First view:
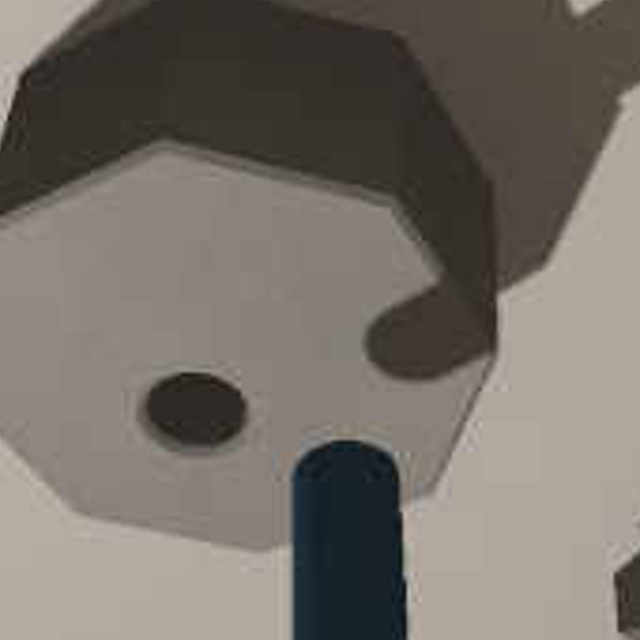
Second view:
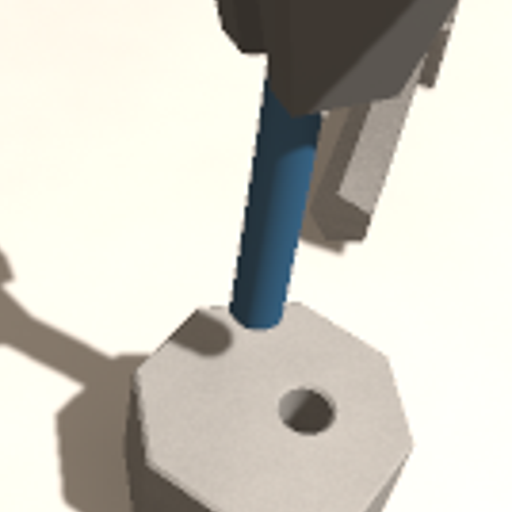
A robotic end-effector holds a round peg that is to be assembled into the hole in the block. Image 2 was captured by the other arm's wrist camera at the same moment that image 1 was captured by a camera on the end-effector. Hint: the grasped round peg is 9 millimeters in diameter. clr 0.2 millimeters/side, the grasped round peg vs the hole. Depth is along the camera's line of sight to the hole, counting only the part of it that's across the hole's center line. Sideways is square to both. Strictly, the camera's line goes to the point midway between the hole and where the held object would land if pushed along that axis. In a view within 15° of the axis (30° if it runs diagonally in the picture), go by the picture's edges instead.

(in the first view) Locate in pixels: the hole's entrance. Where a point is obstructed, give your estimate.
[196, 416]
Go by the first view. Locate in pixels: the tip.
[345, 471]
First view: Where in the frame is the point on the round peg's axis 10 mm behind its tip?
[348, 562]
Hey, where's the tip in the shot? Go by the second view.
[255, 313]
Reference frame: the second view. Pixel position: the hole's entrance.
[305, 408]
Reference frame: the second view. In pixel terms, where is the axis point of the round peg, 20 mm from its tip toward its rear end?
[272, 224]
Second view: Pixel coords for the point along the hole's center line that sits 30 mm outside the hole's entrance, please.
[343, 291]
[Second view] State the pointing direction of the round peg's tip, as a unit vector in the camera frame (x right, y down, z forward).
[0.00, 0.71, 0.70]
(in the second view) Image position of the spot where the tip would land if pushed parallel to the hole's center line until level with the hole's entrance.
[245, 353]
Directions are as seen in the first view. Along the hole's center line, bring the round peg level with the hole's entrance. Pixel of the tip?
[351, 383]
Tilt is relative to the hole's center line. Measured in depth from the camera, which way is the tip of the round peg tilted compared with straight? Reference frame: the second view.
Toward the camera
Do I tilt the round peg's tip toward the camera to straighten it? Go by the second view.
No.
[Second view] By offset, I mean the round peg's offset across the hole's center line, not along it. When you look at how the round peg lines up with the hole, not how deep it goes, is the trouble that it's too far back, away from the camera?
Yes
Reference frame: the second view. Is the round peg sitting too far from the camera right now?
Yes
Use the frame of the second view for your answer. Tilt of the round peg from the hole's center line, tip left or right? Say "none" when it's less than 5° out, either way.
none
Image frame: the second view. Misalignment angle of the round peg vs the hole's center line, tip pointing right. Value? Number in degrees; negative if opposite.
2.1
